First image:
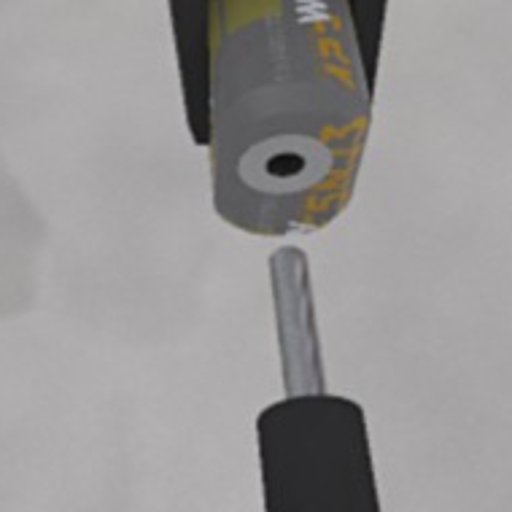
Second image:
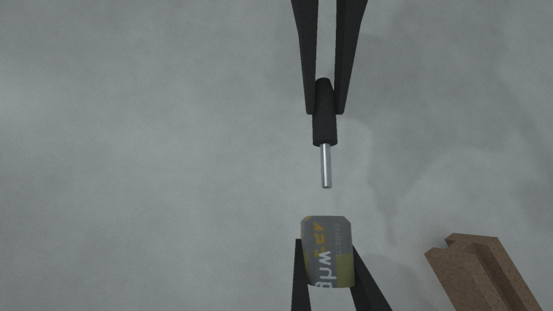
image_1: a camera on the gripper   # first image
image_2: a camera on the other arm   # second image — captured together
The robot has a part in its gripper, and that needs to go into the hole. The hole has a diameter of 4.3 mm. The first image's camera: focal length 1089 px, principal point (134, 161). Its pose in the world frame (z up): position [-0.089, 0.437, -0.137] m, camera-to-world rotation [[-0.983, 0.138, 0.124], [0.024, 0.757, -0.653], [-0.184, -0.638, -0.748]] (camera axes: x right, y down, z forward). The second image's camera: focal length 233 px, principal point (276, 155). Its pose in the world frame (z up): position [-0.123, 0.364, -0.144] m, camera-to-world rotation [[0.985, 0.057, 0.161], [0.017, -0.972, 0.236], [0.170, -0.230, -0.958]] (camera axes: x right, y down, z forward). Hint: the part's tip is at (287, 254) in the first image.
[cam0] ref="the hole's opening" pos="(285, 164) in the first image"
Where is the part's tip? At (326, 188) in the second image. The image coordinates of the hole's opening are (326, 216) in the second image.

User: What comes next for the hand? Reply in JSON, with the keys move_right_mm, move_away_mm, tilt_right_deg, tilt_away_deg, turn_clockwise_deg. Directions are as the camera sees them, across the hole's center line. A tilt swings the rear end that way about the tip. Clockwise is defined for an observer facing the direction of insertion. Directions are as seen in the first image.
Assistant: {"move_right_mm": 1.1, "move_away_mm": -1.4, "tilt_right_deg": 0, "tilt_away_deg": 0, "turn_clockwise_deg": 0}
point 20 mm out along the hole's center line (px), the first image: (310, 330)
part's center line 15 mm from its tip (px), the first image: (305, 389)
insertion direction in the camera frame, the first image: [-0.03, -0.78, 0.63]
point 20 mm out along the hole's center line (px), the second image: (324, 162)
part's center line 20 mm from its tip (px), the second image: (324, 138)
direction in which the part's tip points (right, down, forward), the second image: [-0.02, 0.96, -0.26]
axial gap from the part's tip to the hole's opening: 10.2 mm
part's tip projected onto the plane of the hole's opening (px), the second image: (328, 216)
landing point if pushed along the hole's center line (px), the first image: (276, 174)
